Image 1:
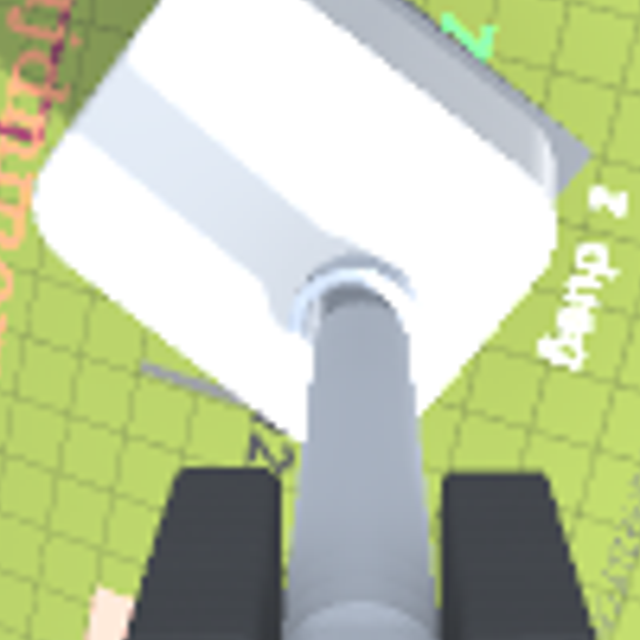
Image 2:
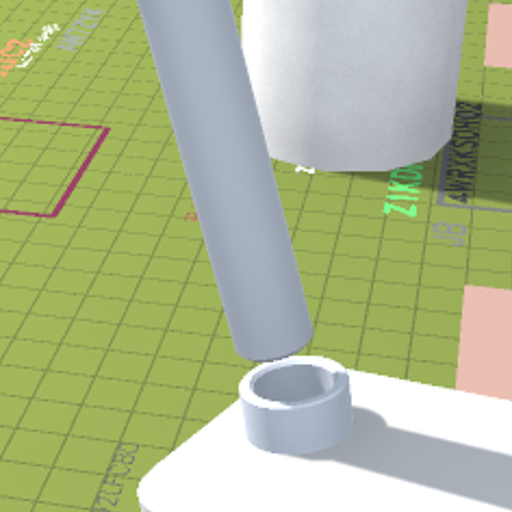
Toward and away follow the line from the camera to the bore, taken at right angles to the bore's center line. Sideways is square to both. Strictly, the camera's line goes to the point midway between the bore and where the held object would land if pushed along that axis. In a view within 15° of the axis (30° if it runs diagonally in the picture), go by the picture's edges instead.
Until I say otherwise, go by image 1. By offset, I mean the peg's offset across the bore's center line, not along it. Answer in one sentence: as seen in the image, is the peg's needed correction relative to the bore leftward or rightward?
Its needed correction is leftward.

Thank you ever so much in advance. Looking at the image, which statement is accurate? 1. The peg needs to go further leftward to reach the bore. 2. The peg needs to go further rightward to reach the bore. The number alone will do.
1

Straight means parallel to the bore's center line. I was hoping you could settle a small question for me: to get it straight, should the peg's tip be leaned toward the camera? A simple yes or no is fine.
Yes

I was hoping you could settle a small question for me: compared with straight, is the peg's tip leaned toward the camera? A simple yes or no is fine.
No

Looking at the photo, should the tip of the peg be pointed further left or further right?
It should be pointed further right.
